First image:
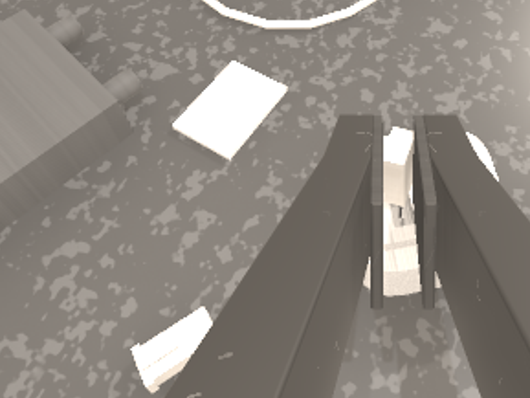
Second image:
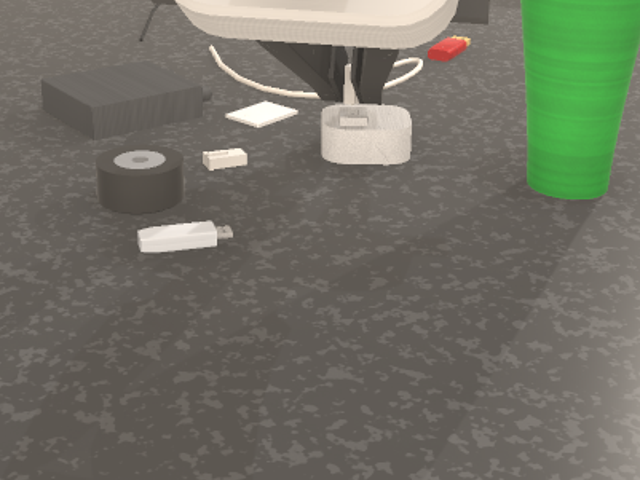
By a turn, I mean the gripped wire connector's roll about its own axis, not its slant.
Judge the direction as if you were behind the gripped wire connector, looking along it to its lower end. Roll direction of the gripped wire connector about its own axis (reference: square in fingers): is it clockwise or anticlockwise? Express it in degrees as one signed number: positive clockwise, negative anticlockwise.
18
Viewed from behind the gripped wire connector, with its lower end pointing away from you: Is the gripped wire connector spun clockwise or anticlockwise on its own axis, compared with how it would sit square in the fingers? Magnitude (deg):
Clockwise, 18°
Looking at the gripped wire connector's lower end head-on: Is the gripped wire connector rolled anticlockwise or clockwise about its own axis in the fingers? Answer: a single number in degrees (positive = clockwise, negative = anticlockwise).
-18
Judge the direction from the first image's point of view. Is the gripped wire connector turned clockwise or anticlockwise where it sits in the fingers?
Clockwise
